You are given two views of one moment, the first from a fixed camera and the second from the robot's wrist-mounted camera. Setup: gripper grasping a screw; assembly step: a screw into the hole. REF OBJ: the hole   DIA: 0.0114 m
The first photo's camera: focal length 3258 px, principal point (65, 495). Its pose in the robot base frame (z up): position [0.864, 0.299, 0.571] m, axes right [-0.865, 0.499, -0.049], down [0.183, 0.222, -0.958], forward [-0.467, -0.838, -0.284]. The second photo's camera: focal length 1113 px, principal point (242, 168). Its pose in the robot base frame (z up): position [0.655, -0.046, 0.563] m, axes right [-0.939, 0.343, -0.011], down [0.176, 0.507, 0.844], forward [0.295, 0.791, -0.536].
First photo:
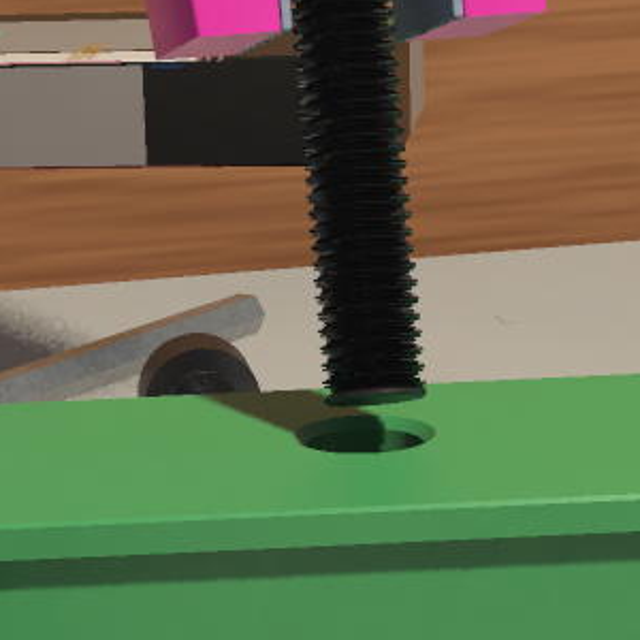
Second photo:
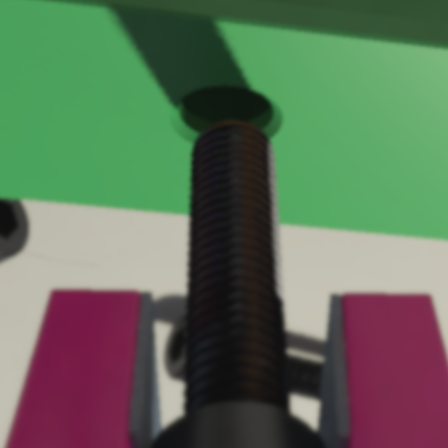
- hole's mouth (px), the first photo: (364, 434)
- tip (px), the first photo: (376, 400)
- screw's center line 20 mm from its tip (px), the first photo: (357, 189)
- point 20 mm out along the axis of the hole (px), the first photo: (358, 226)
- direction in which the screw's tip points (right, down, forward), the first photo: [0.08, 0.99, -0.07]
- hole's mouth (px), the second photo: (226, 119)
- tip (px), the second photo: (232, 152)
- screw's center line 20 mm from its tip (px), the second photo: (234, 265)
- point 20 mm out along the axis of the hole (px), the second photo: (222, 270)
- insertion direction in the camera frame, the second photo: [0.01, -0.84, 0.54]
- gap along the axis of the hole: 3.6 mm
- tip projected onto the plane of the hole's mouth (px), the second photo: (233, 127)
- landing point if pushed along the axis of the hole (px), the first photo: (376, 437)
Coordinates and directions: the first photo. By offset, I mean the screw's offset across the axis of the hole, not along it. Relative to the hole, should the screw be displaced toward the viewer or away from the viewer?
Away from the viewer
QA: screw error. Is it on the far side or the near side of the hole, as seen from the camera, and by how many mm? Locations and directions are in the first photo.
Near side, 1.3 mm
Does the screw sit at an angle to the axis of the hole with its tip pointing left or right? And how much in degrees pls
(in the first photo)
4 degrees right
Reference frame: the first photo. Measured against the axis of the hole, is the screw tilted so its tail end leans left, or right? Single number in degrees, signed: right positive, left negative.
-4
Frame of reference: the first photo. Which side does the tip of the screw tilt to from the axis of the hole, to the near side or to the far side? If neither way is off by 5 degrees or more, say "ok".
near side
